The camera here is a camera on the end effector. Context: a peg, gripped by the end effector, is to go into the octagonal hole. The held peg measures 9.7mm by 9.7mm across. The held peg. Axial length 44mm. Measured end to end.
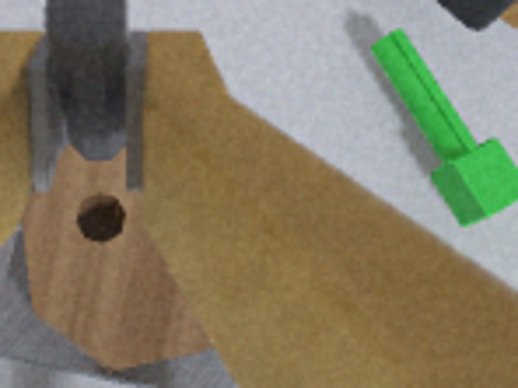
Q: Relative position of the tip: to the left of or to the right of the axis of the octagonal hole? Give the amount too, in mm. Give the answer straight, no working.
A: Left, 2.7 mm

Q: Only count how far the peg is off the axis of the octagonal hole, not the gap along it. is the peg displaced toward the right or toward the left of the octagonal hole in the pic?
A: toward the left

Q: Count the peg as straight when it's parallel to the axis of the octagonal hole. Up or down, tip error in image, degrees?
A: Down 3°

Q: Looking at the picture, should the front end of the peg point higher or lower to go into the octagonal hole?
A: higher

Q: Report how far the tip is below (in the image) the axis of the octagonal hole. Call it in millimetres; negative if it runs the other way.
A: -0.8

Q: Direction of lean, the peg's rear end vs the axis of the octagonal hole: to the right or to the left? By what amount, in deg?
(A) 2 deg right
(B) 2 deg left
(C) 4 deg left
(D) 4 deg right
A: C

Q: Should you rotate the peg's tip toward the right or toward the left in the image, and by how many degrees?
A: Toward the left, 4°
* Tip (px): (99, 132)
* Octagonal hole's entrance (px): (101, 217)
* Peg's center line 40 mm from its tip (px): (87, 21)
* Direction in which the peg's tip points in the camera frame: [-0.05, 0.47, 0.88]
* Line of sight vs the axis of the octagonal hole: 12 deg

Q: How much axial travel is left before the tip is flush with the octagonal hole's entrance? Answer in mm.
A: Can't tell exactly from nearly end-on: probably 55 to 76 mm. A look from the side would settle it.
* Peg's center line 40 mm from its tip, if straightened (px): (111, 35)
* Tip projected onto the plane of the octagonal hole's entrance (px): (89, 214)
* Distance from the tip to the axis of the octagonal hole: 2.9 mm
